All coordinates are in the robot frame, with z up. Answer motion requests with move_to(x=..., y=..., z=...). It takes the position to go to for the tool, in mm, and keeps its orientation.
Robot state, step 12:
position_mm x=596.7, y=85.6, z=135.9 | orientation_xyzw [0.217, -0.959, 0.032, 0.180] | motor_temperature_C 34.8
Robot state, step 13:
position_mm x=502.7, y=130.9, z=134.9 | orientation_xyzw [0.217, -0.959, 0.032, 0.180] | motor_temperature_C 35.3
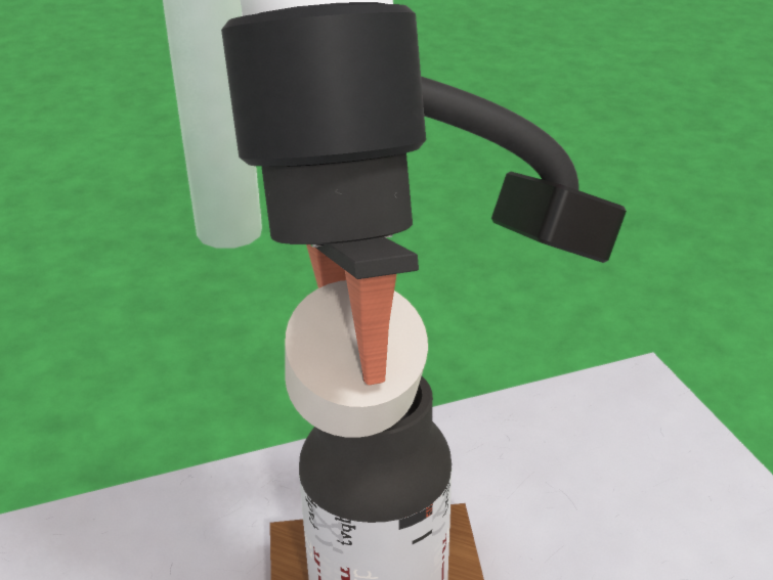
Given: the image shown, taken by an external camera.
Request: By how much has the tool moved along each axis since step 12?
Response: x=-94.0, y=45.3, z=-1.0

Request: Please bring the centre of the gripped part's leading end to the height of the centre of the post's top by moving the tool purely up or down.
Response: move_to(x=502.7, y=130.9, z=122.1)
